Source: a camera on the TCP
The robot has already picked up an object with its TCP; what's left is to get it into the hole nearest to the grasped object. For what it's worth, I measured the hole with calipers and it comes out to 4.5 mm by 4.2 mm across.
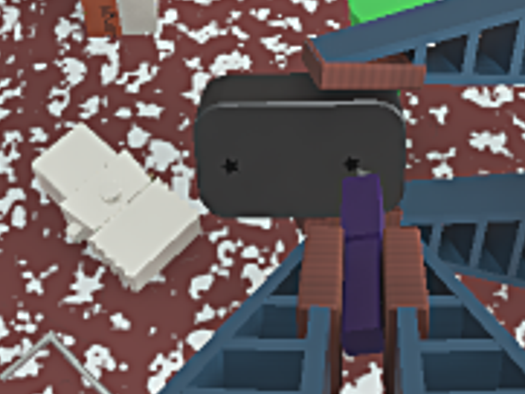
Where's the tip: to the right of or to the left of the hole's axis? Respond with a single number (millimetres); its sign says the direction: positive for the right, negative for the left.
2.3

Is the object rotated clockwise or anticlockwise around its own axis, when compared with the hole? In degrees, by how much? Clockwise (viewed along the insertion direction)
Can't tell exactly from this view: somewhere between 4° clockwise and 41° anticlockwise. I'd look again from closer, or from another side.

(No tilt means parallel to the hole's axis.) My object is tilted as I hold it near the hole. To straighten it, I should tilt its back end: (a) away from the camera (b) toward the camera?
a

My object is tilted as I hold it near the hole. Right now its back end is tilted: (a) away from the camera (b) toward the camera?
b

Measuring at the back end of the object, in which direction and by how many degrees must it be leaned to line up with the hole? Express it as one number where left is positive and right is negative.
-3°

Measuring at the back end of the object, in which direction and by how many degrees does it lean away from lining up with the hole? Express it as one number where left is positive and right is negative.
+3°

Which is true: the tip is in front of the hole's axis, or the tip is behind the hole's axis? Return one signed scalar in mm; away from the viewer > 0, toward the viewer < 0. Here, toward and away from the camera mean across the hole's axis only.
-3.9

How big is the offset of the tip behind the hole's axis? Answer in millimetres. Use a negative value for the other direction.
-3.9
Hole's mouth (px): (351, 164)
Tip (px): (363, 176)
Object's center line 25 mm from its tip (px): (363, 232)
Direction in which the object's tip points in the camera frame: [-0.01, -0.24, 0.97]
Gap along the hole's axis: 12.2 mm
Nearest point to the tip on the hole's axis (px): (354, 193)
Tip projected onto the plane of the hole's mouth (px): (359, 148)
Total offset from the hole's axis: 4.5 mm
